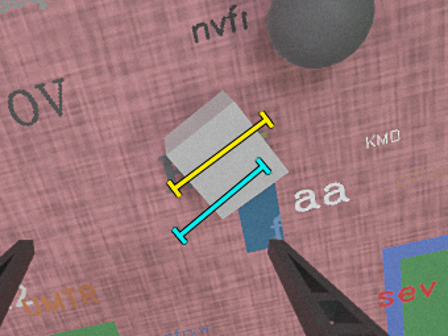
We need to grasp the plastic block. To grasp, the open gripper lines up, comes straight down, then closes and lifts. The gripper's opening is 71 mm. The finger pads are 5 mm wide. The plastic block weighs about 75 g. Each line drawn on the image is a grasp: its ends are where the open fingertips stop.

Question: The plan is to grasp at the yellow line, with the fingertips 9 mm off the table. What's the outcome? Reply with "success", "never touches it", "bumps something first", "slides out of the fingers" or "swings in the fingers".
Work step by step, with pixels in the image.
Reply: Open fingertips: [174, 188] and [266, 119]
Way in: clear.
The fingers overlap it by 26 mm from their tips.
Width at the pads: 45 mm
Once gripped, the pads press on it head-on.
Weight: about 75 g
Center of mass: [222, 153], 3 mm horizontally from the middle of where it's gripped
The pads can hold that.
Answer: success
